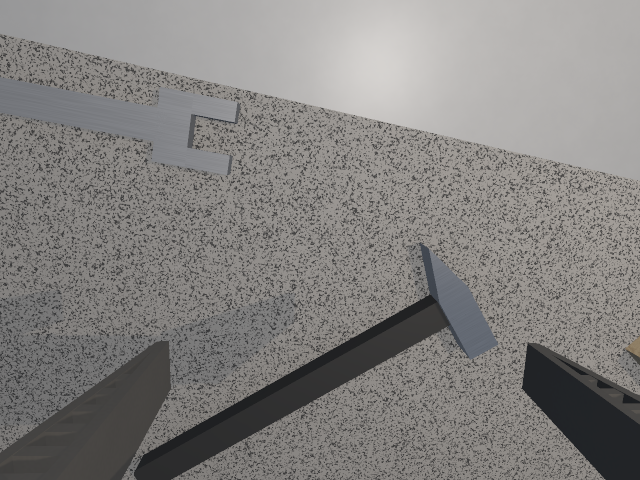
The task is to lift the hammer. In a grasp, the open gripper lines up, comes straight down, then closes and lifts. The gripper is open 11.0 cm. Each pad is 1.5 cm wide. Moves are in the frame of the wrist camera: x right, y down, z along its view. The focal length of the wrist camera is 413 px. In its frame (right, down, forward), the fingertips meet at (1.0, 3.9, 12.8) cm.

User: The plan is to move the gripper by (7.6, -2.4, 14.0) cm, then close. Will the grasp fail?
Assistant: No
